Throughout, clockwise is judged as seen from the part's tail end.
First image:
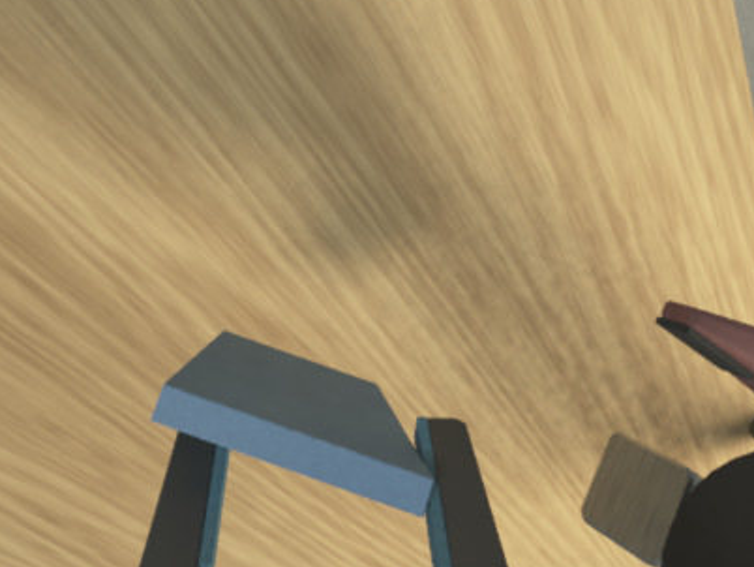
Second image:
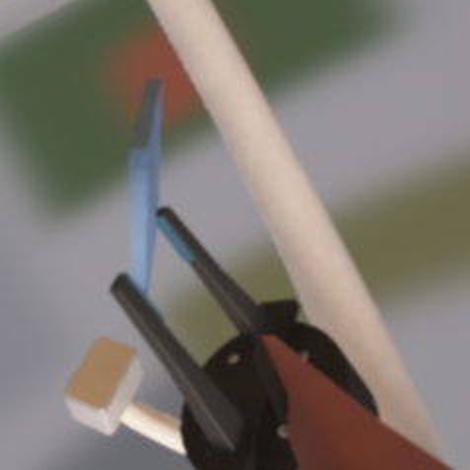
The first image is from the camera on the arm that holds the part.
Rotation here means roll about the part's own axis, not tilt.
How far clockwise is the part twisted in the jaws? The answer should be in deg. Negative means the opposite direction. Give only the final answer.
17

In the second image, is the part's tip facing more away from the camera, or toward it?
Toward
